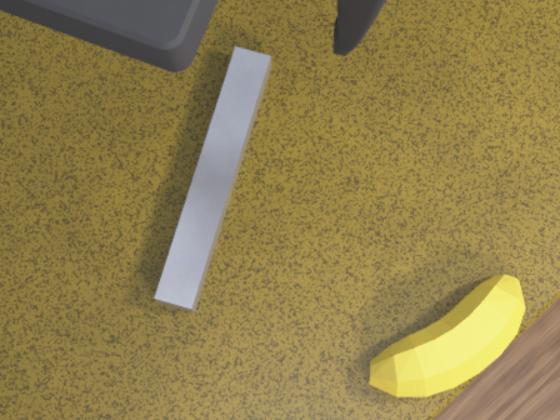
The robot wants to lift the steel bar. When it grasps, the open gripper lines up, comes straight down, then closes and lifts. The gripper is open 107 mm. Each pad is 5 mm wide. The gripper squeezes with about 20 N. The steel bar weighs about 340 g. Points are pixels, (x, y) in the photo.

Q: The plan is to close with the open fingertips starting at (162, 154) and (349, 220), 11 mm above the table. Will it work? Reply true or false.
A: true
